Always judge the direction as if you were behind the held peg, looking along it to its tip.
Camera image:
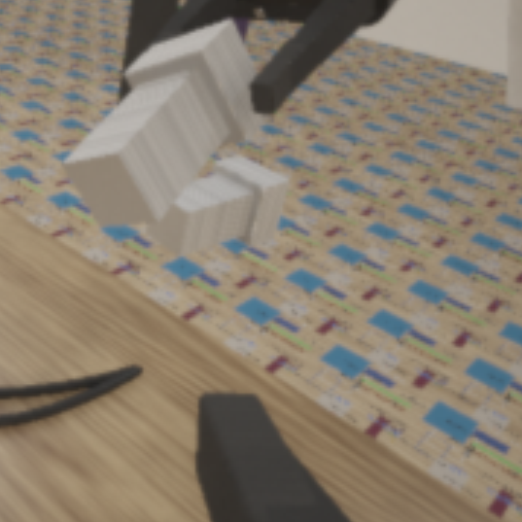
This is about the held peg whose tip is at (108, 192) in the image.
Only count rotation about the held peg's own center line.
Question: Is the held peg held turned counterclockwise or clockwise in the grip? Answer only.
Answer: Clockwise
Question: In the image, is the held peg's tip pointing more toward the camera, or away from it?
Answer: Toward
